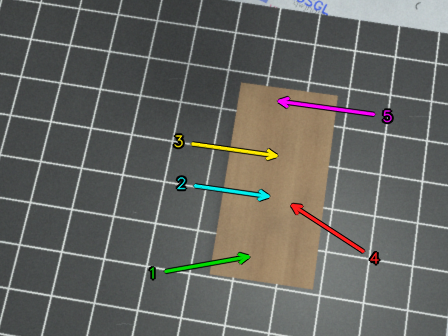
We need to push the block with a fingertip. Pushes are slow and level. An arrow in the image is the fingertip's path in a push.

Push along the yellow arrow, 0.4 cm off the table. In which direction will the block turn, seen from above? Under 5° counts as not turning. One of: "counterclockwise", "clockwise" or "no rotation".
clockwise
